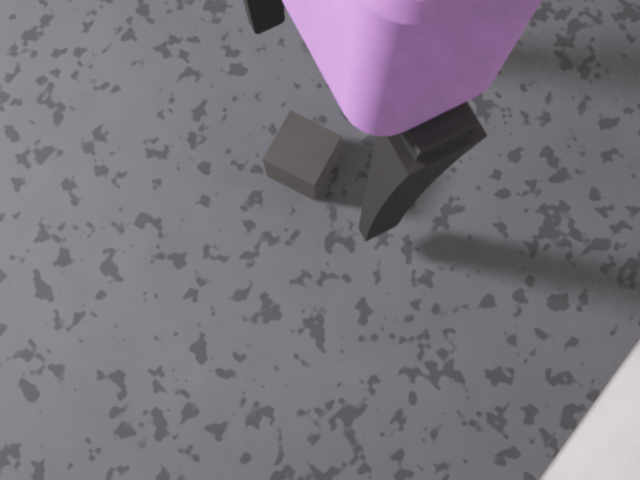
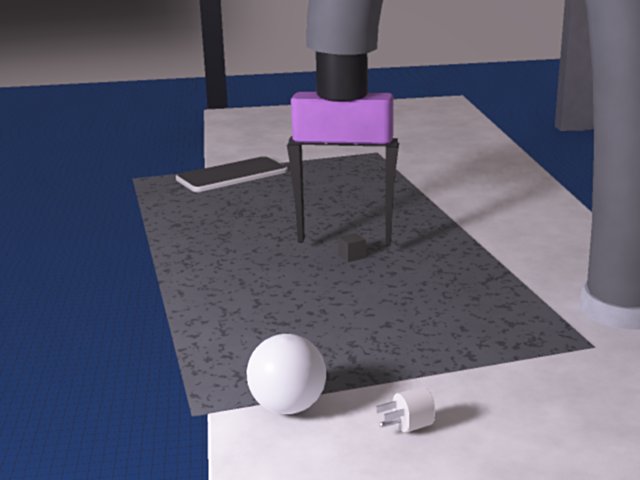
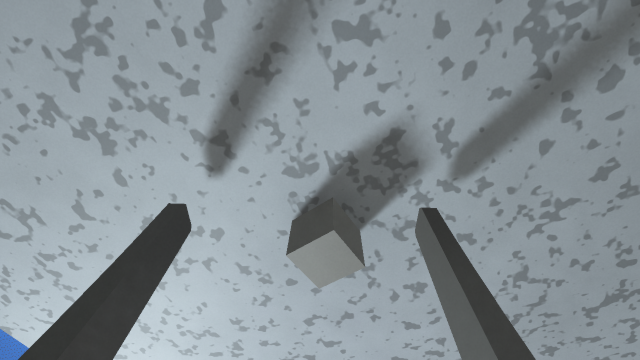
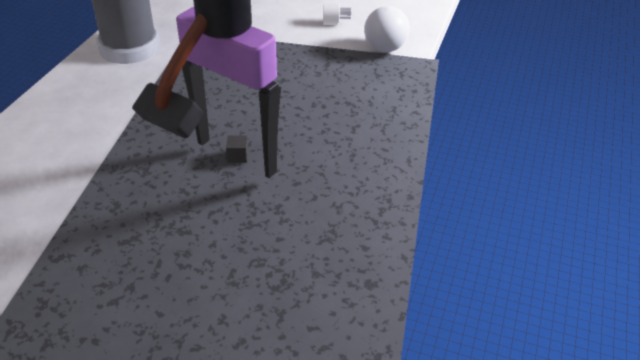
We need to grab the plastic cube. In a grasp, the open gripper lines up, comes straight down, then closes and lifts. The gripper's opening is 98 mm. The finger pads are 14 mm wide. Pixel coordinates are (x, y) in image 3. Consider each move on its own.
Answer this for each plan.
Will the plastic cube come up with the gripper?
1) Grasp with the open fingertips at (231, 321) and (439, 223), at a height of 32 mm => No.
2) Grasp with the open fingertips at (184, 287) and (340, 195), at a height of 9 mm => No.
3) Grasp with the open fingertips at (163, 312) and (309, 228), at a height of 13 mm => No.
